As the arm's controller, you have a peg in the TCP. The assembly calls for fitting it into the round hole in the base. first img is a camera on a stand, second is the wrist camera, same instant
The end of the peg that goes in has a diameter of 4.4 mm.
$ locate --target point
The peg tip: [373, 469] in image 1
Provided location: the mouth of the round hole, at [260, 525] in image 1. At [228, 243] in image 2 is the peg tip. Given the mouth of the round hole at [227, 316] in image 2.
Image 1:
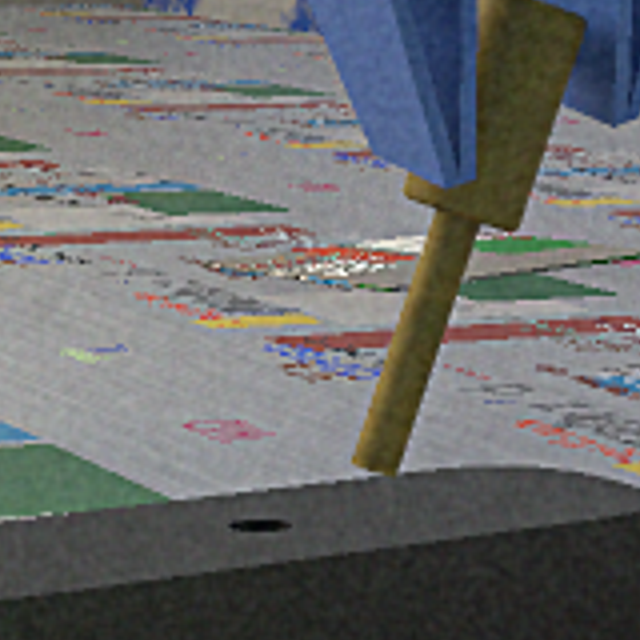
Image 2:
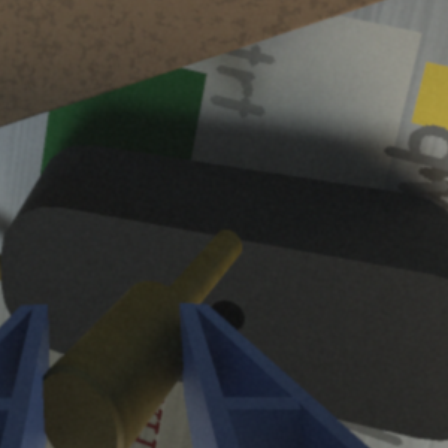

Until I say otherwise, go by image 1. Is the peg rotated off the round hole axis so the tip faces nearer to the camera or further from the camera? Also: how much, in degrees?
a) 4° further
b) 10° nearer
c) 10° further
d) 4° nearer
d
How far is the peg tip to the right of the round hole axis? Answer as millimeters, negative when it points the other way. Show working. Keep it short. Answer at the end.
Tip at [373, 469], round hole at [260, 525]
Gap along the axis ≈ 8.6 mm
Pushed straight in, it lands at [373, 562]
Its miss has a component of 112.8 px to the right
Scale that way ≈ 10.79 px/mm
Offset = 112.8 / 10.79 = 10.5 mm
Final answer: 10.5
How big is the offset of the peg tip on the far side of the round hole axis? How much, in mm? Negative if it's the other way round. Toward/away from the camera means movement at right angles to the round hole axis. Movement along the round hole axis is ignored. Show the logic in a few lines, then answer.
Image 1: tip at [373, 469], round hole at [260, 525]
Image 2: tip at [228, 243], round hole at [227, 316]
Let g be the gap along the axis, d the offset away from image 1's camera, and s the offset to the right in image 1
s ≈ 10.5 mm
In image 1 it looks 5.0 mm out along the axis: 0.98 g + 0.2 d = 5.0
In image 2 it looks -10.1 mm out along the axis: 0.62 g + 0.68 d - 0.38 s = -10.1
Solving: g = 8.5 mm, d = -16.8 mm
Final answer: -16.8
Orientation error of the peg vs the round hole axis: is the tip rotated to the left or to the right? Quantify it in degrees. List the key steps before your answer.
Tip at [373, 469]
30 mm back along its center line: [477, 159]
If it were straight, that would be at [375, 143]
The difference has a component of 102.6 px to the right
At about 11.12 px/mm, that's 102.6 / 11.12 = 9.2 mm
Its rear end leans asin(9.2 / 30) = 18° that way, so its tip points to the left
Final answer: 18° left
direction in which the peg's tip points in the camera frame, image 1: [-0.32, 0.95, 0.02]
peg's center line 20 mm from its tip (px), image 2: [175, 305]
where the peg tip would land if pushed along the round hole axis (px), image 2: [232, 212]
